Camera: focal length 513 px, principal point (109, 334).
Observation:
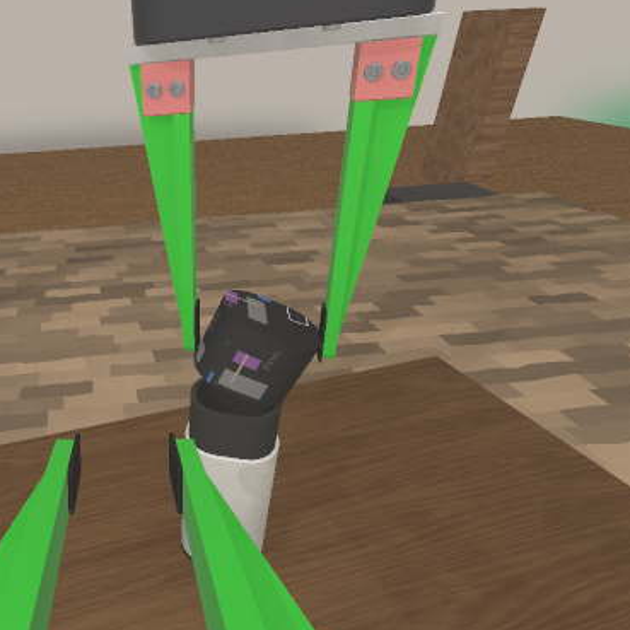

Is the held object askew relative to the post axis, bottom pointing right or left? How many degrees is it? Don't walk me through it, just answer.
21 deg left

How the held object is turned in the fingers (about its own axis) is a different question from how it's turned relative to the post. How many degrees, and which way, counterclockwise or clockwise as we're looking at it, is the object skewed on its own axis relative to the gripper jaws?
5 degrees counterclockwise

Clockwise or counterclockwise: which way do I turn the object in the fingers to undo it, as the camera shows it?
clockwise

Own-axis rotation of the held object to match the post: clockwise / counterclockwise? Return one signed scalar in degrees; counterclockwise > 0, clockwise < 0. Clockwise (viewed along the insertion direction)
-4

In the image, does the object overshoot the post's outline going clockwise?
No.

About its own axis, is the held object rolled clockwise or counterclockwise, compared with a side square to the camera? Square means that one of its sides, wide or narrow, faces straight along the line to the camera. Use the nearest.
Counterclockwise

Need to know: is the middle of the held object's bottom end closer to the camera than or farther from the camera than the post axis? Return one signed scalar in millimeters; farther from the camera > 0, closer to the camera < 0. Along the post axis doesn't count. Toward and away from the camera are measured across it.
4.9

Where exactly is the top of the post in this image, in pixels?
(235, 395)

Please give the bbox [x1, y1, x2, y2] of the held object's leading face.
[193, 345, 284, 406]

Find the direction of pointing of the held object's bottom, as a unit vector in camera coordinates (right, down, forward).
[-0.30, 0.78, 0.55]

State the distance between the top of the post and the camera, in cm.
25.0 cm

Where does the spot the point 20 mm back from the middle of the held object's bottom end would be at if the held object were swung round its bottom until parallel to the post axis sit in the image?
(242, 338)

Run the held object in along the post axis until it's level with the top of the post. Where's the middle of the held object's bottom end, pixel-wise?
(237, 389)
